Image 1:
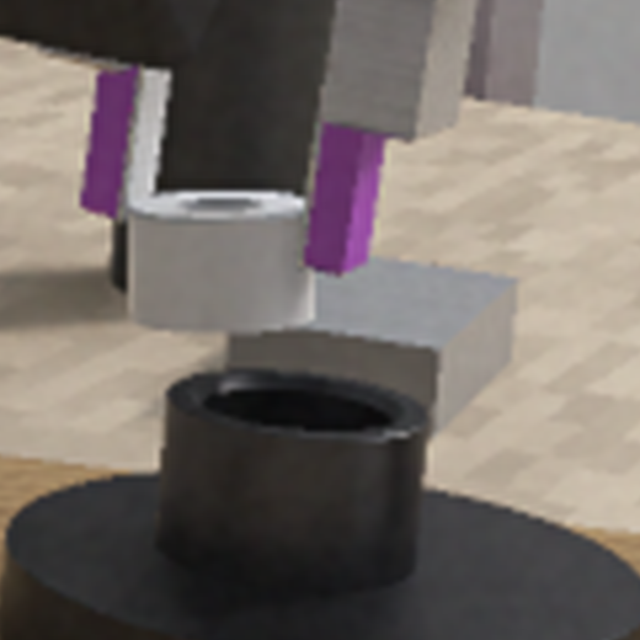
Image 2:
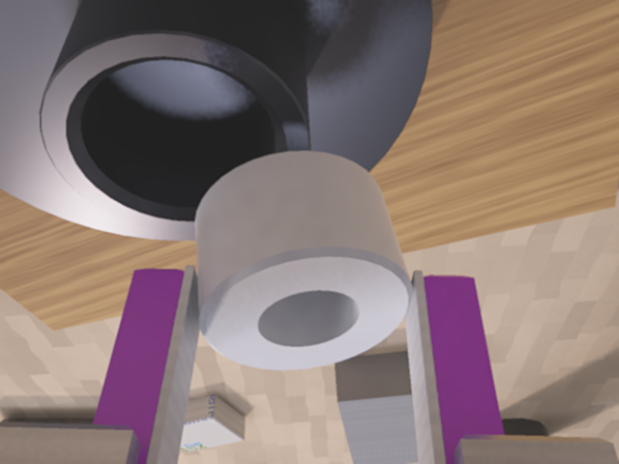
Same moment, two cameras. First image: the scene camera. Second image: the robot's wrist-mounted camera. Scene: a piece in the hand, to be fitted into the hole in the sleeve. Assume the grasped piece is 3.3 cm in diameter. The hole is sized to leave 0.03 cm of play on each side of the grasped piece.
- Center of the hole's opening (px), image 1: [298, 402]
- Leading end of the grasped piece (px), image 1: [222, 316]
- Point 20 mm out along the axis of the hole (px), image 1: [307, 289]
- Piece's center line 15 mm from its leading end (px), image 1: [220, 232]
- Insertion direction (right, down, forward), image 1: [-0.08, 0.99, 0.10]
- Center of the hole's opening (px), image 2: [179, 150]
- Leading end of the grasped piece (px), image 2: [291, 222]
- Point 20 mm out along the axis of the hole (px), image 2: [166, 238]
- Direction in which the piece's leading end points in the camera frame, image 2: [-0.15, -0.75, 0.64]
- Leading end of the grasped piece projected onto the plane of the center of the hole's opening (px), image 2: [290, 180]
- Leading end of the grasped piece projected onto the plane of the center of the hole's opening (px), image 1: [217, 373]

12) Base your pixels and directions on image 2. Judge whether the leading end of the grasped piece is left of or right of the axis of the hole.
Right

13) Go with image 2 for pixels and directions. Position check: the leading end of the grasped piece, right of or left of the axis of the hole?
Right

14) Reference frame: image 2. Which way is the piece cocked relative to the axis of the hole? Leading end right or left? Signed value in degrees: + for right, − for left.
-7

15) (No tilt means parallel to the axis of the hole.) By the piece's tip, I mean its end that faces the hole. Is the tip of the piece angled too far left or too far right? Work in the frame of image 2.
Too far left

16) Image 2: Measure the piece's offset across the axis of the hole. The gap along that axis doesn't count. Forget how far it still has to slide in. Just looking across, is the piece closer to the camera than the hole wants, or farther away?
farther away

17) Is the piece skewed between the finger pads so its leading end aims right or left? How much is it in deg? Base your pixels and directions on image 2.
10° left
